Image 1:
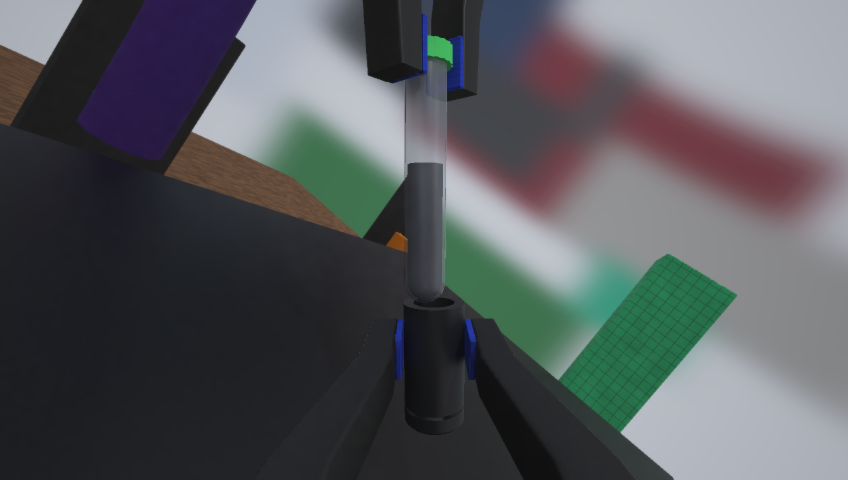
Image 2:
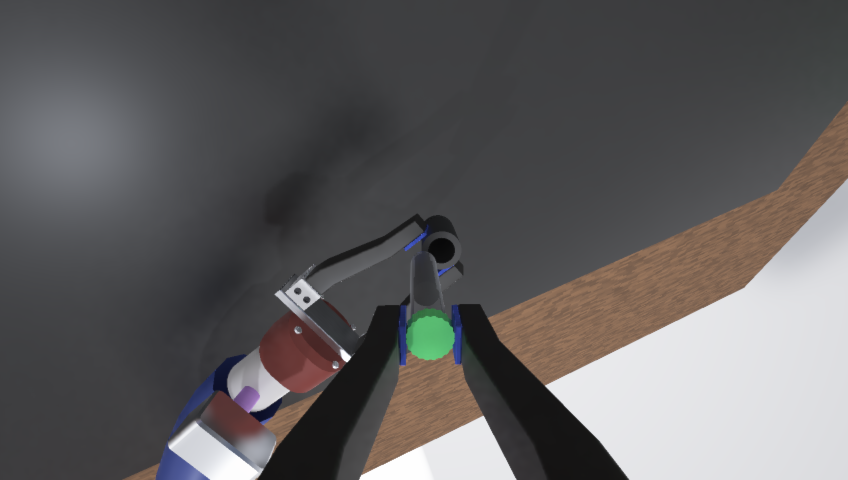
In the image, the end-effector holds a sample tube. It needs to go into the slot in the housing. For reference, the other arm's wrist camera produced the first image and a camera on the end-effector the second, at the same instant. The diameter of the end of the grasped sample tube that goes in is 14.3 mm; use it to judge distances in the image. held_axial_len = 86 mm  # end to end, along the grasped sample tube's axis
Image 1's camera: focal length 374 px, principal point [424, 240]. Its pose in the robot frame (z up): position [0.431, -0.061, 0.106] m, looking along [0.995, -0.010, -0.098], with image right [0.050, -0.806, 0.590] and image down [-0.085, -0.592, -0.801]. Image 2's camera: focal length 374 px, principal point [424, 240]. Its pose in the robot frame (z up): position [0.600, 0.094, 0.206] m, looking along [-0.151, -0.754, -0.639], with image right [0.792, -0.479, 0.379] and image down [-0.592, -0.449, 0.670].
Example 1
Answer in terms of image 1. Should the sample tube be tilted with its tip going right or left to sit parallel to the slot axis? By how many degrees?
right, 1 degree
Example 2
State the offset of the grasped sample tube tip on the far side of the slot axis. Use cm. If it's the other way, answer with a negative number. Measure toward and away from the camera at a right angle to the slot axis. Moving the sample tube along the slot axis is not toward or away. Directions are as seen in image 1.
-1.13
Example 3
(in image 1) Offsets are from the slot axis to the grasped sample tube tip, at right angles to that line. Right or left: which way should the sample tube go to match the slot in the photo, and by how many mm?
Right, 3.4 mm
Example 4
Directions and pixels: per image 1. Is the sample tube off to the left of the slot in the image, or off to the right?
It's off to the left.
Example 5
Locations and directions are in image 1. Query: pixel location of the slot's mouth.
[433, 302]
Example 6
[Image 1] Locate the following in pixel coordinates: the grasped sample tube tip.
[424, 301]
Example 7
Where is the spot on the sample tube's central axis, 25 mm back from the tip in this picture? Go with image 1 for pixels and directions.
[424, 230]
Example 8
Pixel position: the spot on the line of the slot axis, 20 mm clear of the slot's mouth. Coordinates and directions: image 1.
[433, 250]
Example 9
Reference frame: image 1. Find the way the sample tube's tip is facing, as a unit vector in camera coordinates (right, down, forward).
[-0.01, 1.00, 0.08]
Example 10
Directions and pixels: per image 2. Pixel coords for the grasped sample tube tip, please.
[423, 259]
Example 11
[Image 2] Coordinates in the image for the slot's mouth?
[441, 250]
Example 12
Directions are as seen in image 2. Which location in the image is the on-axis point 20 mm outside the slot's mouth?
[444, 261]
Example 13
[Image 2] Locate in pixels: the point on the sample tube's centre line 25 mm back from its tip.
[424, 275]
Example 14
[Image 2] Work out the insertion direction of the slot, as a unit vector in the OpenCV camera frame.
[-0.02, -0.27, 0.96]
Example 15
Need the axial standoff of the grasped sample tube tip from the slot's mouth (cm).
0.30 cm
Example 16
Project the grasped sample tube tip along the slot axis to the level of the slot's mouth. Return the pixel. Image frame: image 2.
[422, 258]
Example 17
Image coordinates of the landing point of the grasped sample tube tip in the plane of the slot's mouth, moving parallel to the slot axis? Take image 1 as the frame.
[424, 310]
